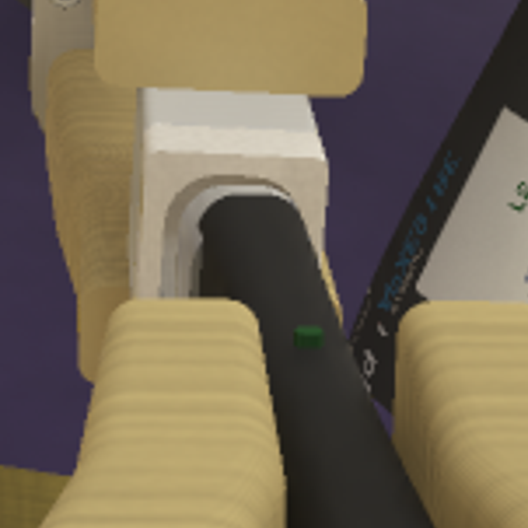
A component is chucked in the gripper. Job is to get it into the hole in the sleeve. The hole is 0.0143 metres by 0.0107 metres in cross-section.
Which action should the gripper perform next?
Tilt the component's rear end 3.6° left, pivoting on its tip. Shift the component 4.4 mm to the far side. Then slide it straight in.
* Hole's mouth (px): (230, 262)
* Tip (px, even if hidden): (237, 263)
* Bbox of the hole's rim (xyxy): [159, 175, 301, 348]
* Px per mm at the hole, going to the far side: 12.1
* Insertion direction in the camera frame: [0.00, -0.28, 0.96]
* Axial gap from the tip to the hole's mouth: 11.9 mm
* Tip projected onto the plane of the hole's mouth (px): (227, 208)
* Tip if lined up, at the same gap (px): (240, 320)
